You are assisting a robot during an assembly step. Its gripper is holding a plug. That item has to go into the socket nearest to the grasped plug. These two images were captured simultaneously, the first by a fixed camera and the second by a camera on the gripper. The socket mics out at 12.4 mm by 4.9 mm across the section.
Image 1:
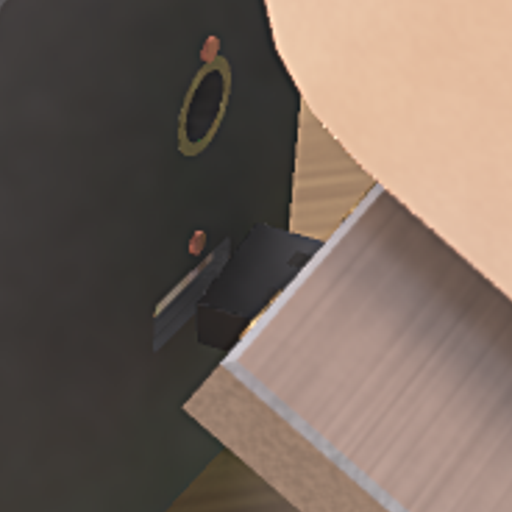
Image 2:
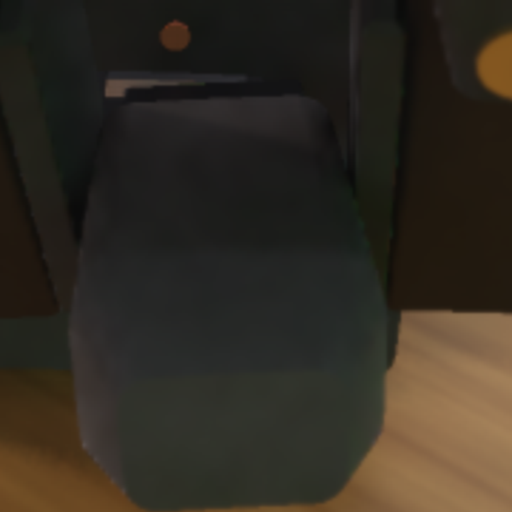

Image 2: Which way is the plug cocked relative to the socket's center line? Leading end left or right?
left

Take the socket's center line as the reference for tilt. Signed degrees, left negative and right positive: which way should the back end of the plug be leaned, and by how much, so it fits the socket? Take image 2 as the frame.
-4°

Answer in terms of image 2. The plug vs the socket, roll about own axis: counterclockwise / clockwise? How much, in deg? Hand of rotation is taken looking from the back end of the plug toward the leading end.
4° counterclockwise

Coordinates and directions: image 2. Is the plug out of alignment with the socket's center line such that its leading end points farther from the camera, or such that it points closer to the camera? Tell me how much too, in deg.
3° farther

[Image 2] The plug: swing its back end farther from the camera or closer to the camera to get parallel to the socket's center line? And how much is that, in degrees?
3° farther
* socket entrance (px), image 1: [192, 293]
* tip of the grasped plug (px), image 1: [226, 281]
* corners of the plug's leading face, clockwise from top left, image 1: [256, 220], [256, 261], [195, 344], [194, 302]
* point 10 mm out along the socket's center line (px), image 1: [297, 334]
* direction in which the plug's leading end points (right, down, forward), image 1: [-0.91, -0.29, 0.31]
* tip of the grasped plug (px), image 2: [213, 112]
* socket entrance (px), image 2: [173, 105]
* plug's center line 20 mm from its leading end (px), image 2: [219, 215]
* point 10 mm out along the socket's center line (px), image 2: [160, 155]
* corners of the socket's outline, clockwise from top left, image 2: [84, 70], [264, 76], [260, 141], [84, 134]
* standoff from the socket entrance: 1.6 mm
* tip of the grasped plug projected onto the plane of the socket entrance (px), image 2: [214, 104]
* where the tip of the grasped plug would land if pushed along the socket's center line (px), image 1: [209, 275]

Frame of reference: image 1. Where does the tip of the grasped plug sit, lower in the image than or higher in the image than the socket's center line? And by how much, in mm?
2.0 mm higher

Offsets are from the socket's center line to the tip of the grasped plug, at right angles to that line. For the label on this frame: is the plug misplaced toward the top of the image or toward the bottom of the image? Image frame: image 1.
Top

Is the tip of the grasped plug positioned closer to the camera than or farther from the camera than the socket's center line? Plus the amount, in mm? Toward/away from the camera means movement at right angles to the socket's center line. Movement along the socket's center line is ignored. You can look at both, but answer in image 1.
2.1 mm farther
